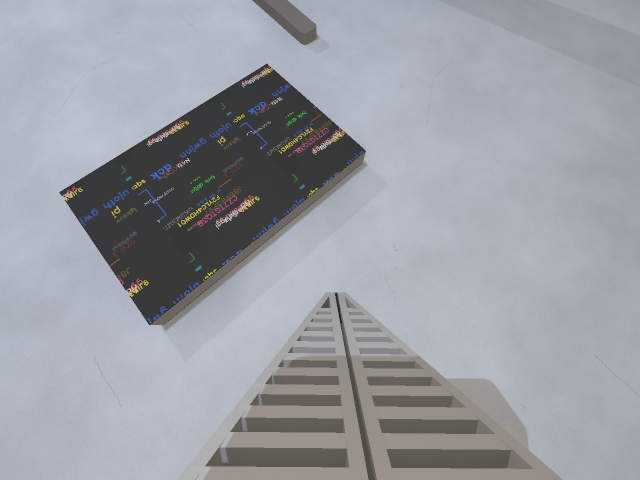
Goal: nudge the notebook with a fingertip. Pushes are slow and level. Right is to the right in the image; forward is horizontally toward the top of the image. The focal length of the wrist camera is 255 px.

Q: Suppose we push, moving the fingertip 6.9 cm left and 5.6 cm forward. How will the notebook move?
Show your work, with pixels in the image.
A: The push goes from (335, 304) to (216, 205).
In the image, it goes mostly left.
The center of mass is at (222, 176).
The push's line passes below the center of mass.
Pushing left, below the center of mass, turns it clockwise.
Answer: It slides, and turns clockwise by about 15° (seen from above).

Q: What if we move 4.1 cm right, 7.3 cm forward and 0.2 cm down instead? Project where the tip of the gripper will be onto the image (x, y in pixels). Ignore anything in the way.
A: (399, 182)

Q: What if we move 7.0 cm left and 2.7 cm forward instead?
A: (206, 253)

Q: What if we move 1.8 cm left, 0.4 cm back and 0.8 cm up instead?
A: (300, 310)

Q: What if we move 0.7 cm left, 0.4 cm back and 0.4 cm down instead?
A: (322, 312)
